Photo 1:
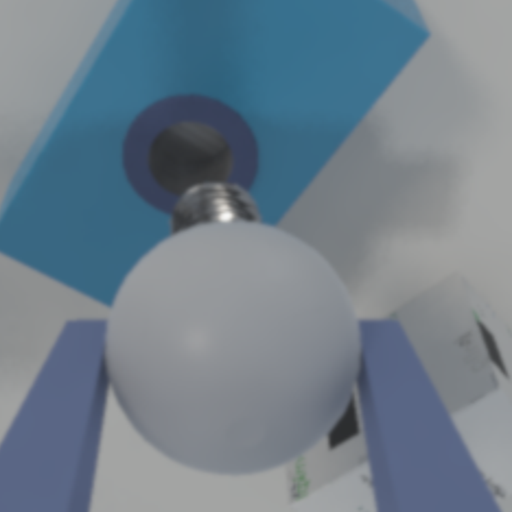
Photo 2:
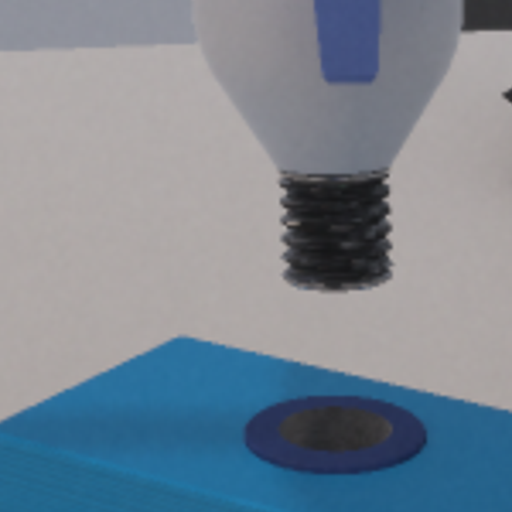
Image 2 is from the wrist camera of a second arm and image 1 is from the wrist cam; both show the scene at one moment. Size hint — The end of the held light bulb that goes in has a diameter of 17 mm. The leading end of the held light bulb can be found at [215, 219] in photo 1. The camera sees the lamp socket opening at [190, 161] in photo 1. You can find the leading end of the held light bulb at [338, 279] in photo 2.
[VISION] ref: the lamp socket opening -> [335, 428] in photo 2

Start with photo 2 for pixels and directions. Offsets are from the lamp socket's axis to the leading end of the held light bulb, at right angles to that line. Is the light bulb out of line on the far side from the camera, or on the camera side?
On the far side from the camera, 5.4 mm.
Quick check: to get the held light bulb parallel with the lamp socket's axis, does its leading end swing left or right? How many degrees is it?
left, 2°
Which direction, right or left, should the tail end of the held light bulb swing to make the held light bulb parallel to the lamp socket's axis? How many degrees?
right, 2°
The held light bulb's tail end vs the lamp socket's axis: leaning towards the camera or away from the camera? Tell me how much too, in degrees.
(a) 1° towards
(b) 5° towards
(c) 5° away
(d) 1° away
c
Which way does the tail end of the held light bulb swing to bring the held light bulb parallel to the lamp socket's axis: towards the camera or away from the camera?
towards
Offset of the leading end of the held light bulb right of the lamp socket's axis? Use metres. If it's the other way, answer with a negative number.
0.0004
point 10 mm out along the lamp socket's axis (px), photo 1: [188, 185]
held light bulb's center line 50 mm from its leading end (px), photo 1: [240, 394]
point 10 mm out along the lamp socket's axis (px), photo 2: [335, 367]
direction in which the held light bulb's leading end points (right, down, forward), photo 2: [0.00, 0.93, 0.37]
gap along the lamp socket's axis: 0.0220 m
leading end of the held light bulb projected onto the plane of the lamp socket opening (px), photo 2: [338, 414]
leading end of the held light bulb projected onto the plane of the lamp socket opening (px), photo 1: [217, 163]
